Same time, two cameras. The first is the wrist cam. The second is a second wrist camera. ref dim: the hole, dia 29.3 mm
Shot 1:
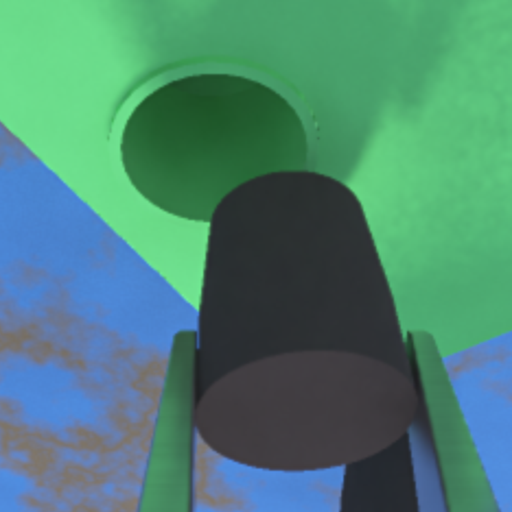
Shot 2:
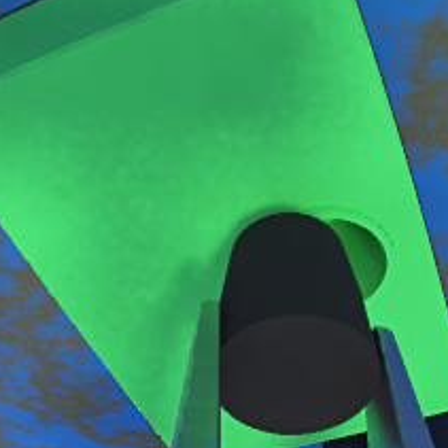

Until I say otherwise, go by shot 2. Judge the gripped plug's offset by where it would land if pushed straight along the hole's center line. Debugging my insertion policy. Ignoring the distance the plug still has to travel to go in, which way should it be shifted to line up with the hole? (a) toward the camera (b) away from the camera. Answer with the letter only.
b
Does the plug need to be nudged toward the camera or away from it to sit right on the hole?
Away from it
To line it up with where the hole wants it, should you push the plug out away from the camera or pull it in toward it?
Push out
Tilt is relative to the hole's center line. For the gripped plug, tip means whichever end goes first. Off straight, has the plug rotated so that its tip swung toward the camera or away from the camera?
Away from the camera
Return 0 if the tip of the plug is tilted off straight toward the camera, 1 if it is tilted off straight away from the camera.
1
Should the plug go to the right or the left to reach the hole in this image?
The right
